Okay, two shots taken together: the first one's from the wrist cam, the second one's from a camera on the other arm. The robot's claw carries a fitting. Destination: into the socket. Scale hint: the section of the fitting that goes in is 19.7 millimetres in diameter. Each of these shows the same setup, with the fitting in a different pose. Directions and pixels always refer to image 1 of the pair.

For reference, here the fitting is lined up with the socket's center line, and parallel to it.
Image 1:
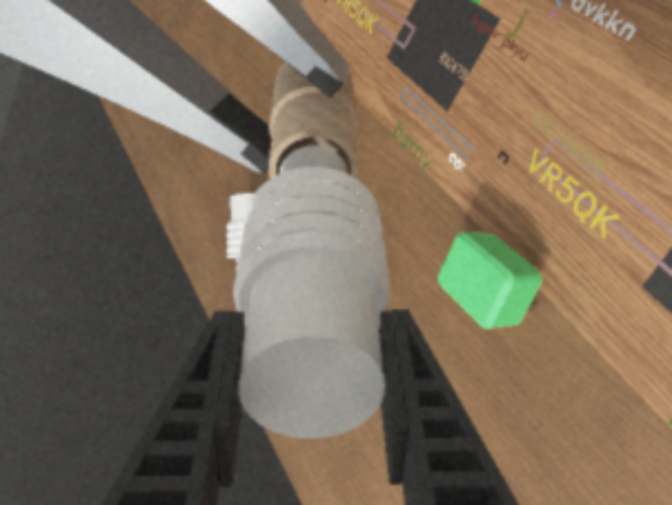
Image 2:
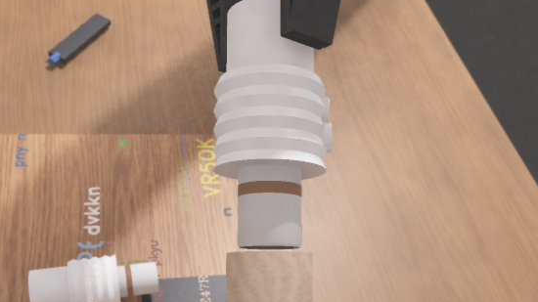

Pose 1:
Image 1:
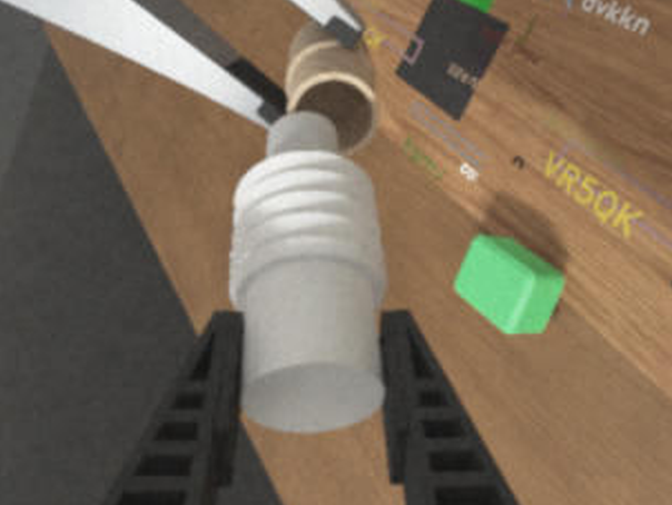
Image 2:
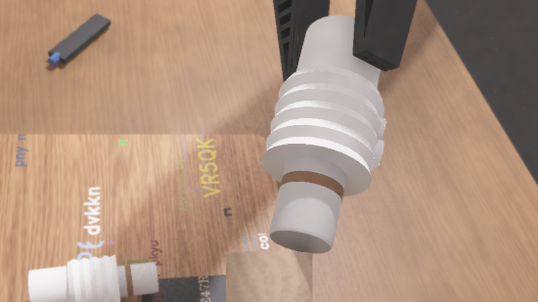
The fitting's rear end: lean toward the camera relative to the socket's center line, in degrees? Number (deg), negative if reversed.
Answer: -18
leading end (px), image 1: (302, 136)
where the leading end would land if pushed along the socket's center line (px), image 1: (303, 132)
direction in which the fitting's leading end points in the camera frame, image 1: [-0.07, -0.62, 0.78]

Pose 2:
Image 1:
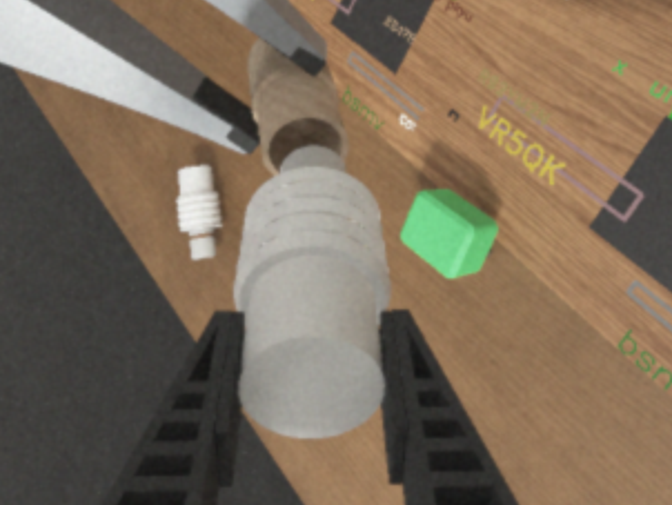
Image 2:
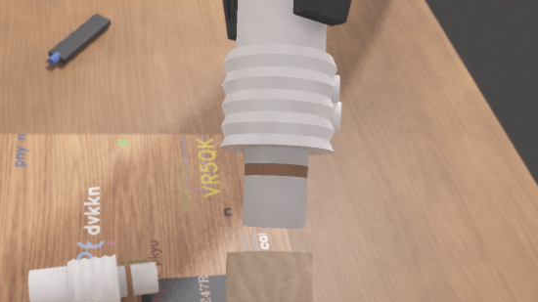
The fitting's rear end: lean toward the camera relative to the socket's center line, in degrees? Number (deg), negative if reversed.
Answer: 5
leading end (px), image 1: (313, 173)
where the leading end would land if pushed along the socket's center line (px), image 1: (309, 156)
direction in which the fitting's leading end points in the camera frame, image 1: [-0.03, -0.43, 0.90]

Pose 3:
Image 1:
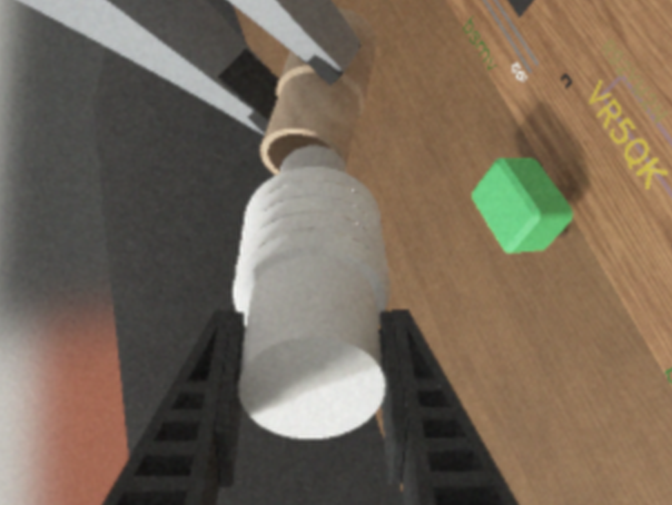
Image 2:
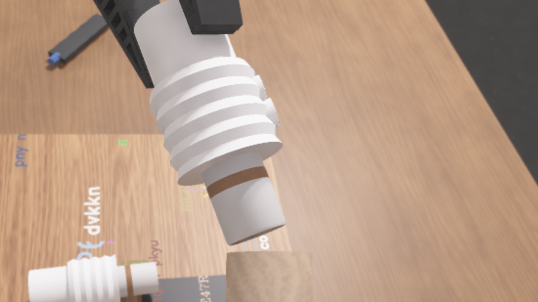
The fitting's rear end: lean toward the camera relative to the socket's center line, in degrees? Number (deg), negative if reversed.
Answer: 20
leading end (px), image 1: (313, 173)
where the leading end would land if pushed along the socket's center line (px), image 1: (317, 158)
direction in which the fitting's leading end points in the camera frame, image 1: [-0.03, -0.43, 0.90]

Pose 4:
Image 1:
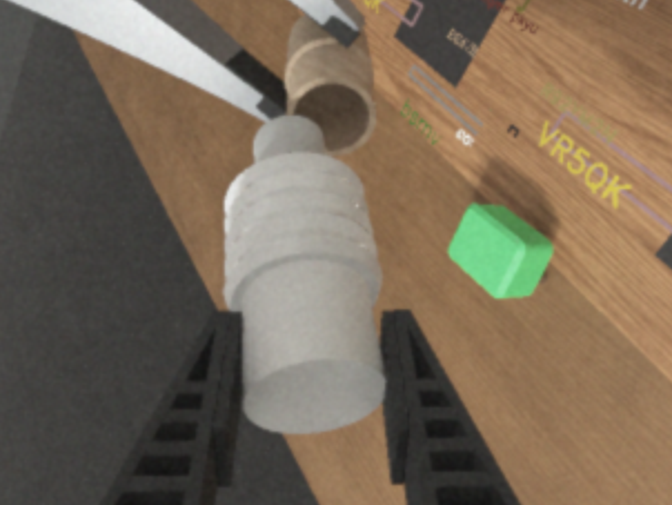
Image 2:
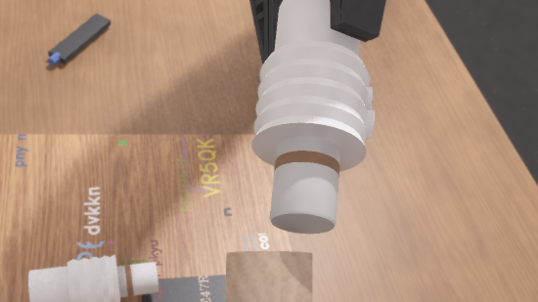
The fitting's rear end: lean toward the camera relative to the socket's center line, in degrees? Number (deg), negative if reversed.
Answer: -11
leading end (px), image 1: (288, 140)
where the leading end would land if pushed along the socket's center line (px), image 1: (289, 126)
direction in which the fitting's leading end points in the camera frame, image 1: [-0.13, -0.60, 0.79]
